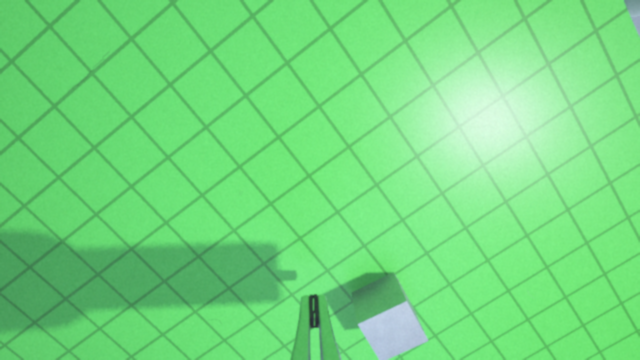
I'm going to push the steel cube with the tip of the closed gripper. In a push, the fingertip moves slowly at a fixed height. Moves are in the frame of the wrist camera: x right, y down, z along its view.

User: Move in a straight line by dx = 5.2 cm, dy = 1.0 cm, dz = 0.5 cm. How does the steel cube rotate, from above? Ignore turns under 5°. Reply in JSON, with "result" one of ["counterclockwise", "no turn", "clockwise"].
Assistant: {"result": "clockwise"}
